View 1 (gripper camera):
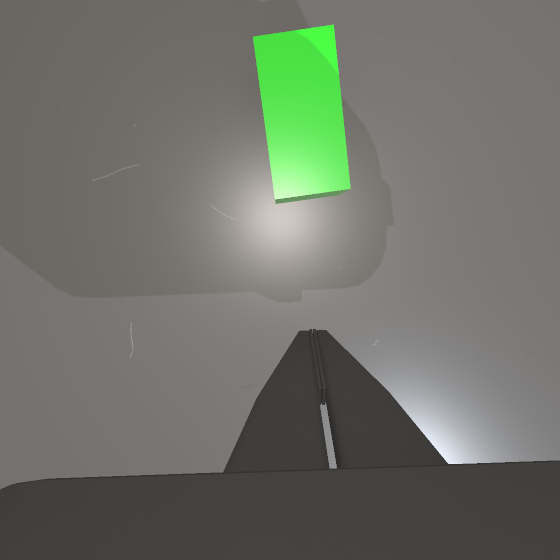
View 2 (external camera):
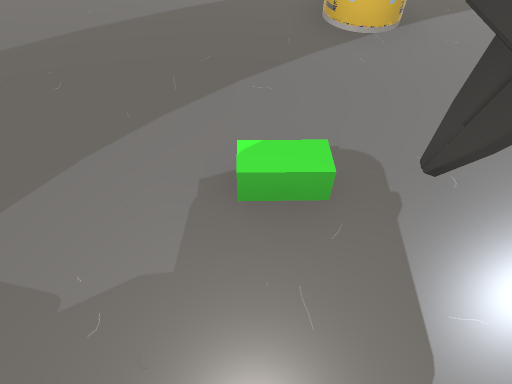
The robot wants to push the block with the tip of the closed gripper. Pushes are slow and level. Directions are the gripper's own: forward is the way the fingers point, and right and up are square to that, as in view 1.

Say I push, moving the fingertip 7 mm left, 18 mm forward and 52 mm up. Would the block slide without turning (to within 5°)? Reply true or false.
false
